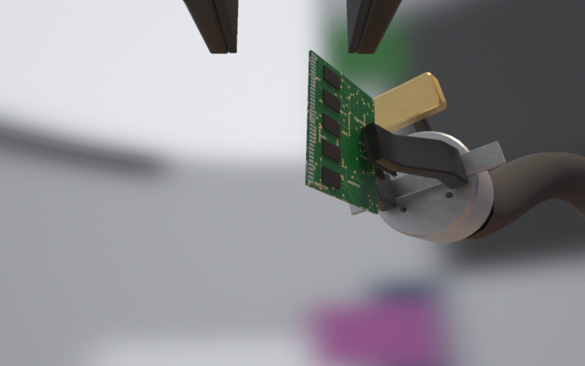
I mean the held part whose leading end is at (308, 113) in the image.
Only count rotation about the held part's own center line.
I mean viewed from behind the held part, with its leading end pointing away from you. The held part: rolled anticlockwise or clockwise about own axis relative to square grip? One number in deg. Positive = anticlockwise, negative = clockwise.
10
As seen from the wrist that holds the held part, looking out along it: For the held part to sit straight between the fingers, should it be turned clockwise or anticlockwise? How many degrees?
10° clockwise
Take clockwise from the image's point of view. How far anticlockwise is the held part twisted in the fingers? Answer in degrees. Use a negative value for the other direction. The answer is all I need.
-10
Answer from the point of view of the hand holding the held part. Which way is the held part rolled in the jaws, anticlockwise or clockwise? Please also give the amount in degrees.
10° anticlockwise
